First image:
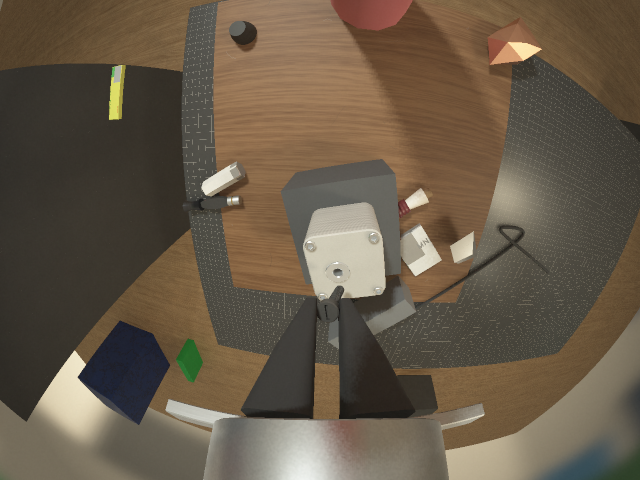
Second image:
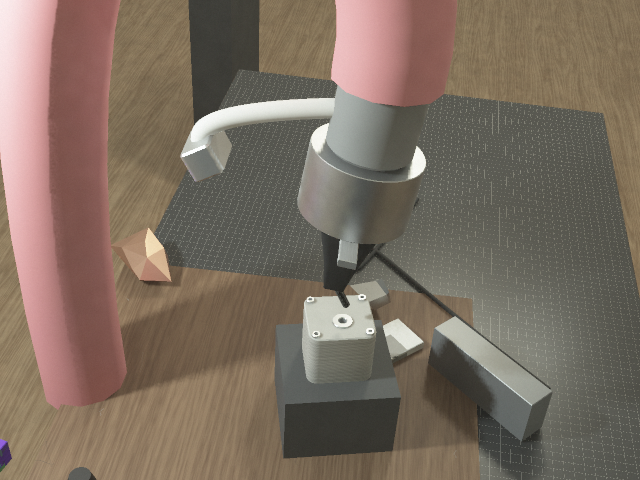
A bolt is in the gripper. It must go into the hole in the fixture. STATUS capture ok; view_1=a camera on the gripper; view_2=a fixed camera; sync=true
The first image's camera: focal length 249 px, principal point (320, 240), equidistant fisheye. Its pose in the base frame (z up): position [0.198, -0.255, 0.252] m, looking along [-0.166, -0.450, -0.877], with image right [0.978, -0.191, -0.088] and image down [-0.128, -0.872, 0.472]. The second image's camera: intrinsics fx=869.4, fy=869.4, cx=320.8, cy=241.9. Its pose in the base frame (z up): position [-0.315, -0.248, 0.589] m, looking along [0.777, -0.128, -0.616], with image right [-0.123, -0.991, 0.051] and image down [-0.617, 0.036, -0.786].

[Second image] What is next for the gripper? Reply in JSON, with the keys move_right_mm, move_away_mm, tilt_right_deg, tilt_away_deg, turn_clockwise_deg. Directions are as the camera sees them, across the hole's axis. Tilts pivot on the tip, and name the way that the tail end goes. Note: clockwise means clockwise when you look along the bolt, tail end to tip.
{"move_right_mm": -1.8, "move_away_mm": -1.8, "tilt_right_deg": 22, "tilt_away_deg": 10, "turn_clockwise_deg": 0}
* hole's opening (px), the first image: (337, 273)
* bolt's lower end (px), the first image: (339, 289)
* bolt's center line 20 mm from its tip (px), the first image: (333, 300)
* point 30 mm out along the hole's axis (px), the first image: (336, 303)
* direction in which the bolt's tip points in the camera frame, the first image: [0.23, -0.10, 0.97]
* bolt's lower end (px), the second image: (346, 305)
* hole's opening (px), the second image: (342, 320)
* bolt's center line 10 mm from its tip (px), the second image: (342, 297)
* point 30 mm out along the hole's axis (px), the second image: (345, 291)
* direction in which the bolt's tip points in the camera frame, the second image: [0.34, 0.66, 0.68]
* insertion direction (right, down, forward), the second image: [-0.05, 0.79, 0.62]
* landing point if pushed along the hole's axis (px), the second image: (345, 319)
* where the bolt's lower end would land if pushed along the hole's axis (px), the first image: (340, 275)

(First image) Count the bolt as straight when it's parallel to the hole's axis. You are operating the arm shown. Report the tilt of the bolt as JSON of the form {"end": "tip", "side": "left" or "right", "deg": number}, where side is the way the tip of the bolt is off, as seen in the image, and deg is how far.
{"end": "tip", "side": "right", "deg": 9}

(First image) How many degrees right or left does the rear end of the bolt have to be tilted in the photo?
9° right.
